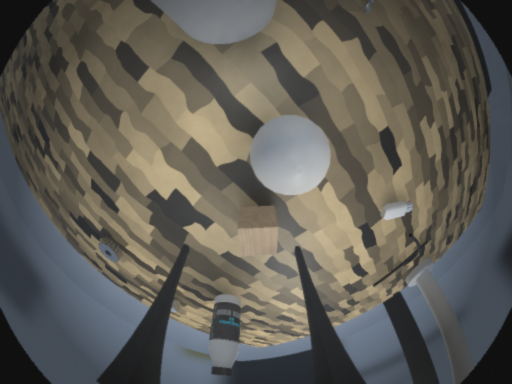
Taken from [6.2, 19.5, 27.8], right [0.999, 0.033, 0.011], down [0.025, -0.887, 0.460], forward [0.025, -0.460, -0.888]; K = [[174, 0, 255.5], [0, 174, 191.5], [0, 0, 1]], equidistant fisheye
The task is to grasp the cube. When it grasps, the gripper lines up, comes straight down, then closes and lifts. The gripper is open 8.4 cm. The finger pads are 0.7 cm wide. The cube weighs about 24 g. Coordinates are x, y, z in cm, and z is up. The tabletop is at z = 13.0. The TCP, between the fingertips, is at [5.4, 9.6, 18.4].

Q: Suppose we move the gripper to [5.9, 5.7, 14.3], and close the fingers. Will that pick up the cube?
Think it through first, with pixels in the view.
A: Open fingertips: [209, 245] and [286, 246]
Their height above the table: 1.3 cm
Way in: clear.
Between the pads: nothing. They close 0.5 cm to the side of it.
Answer: No
